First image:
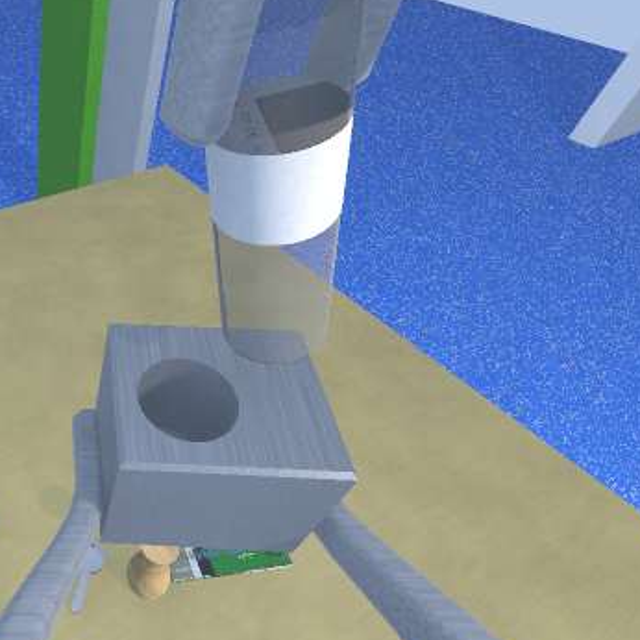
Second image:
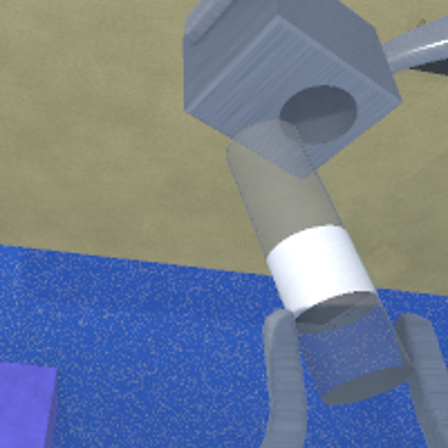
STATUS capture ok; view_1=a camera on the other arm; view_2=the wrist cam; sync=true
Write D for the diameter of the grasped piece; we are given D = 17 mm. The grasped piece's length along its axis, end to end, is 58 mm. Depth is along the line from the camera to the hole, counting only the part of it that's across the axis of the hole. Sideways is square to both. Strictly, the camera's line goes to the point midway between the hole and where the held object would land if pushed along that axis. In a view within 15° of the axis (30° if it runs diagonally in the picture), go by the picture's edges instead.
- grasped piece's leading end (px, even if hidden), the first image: (272, 328)
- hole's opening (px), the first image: (187, 397)
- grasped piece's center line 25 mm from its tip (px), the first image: (273, 223)
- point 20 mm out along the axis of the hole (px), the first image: (212, 326)
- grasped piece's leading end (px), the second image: (260, 142)
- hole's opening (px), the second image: (318, 116)
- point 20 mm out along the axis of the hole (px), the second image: (331, 174)
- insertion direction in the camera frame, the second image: [0.04, -0.71, 0.70]
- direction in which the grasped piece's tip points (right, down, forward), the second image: [-0.22, -0.78, 0.58]
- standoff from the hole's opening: 12 mm
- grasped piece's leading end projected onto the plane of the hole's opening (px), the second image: (255, 108)
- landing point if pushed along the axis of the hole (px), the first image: (252, 370)

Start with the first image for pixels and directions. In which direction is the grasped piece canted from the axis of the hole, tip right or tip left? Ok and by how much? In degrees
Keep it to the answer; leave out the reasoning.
14° right

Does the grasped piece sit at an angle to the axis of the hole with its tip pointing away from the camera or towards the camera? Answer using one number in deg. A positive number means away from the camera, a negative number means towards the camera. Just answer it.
10

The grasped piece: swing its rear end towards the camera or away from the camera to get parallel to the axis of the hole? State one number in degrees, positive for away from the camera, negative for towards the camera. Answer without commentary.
10

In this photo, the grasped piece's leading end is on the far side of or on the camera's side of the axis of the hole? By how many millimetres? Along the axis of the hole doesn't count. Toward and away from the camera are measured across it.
13 mm to the far side

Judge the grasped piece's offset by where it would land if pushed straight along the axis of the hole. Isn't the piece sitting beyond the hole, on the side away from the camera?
Yes
